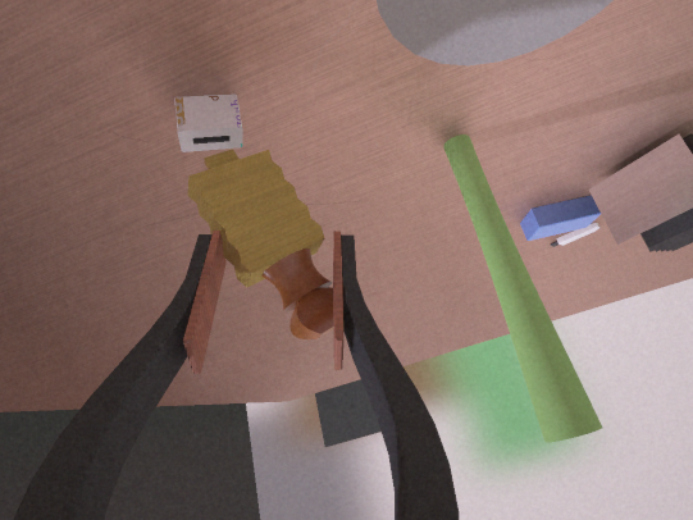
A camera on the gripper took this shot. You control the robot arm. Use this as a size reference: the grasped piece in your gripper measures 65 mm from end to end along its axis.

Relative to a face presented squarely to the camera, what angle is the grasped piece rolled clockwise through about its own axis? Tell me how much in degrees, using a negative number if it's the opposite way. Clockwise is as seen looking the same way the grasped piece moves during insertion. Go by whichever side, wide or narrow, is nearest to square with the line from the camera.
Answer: 23
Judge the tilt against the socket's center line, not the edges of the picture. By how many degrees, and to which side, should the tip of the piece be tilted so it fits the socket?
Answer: 21° to the right
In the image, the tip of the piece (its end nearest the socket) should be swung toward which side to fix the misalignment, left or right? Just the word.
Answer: right
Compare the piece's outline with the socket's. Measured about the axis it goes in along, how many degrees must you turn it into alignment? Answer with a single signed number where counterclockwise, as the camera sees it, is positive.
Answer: +9 degrees
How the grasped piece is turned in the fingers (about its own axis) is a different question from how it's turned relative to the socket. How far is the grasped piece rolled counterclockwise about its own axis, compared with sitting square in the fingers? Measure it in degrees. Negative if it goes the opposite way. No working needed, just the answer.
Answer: -18
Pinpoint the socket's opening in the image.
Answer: (211, 139)
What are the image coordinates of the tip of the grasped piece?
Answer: (218, 155)
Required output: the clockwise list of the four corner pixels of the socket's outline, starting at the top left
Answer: (193, 138), (228, 136), (228, 140), (194, 143)
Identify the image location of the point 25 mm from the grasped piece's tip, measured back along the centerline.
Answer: (257, 217)
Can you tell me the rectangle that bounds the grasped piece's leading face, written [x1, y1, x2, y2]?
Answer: [204, 149, 232, 161]
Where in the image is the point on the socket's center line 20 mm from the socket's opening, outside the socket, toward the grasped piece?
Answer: (218, 194)
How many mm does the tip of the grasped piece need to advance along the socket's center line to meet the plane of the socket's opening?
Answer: 4.3 mm
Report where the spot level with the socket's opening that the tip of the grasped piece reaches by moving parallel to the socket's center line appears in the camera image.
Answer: (216, 143)
